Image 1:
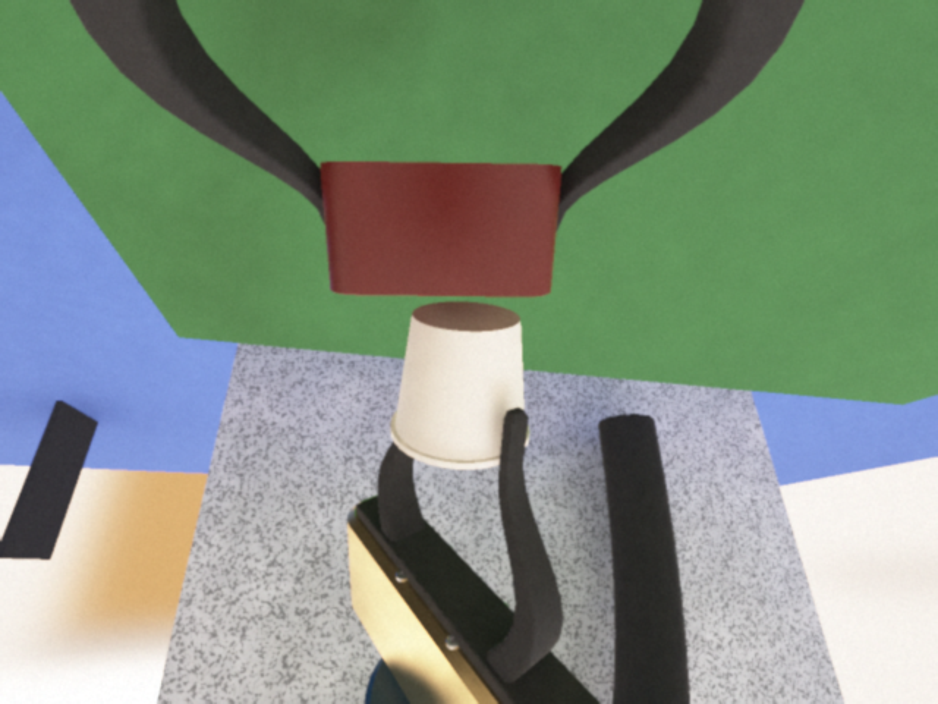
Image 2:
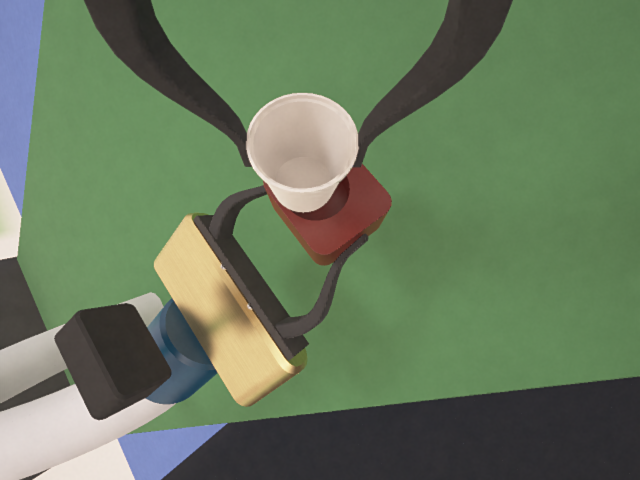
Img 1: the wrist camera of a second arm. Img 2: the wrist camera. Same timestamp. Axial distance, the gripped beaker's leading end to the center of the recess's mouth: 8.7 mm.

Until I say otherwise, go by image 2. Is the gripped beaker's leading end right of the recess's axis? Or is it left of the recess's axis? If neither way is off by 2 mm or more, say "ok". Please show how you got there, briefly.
Leading end at (303, 183), recess at (315, 188)
Gap along the axis ≈ 8.7 mm
Pushed straight in, it lands at (304, 190)
Its miss has a component of 11.5 px left
Scale that way ≈ 1.82 px/mm
Offset = 11.5 / 1.82 = 6.3 mm
Answer: left

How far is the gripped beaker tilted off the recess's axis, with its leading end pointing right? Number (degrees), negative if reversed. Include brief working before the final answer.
Leading end at (303, 183)
30 mm back along its center line: (302, 151)
If it were straight, that would be at (299, 152)
The difference has a component of 3.7 px right
At about 2.34 px/mm, that's 3.7 / 2.34 = 1.6 mm
Its back end leans asin(1.6 / 30) = 3° that way, so its leading end points left
Answer: -3
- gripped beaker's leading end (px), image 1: (466, 314)
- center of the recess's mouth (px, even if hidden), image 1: (456, 281)
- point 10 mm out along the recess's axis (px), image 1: (456, 314)
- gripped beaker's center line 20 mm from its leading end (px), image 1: (462, 376)
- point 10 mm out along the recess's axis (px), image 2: (315, 180)
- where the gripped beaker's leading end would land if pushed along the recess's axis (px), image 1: (466, 285)

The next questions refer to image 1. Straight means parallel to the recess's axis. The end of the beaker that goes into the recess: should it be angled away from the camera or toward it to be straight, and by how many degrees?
Away from the camera, 2°

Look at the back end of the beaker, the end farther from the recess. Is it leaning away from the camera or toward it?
Away
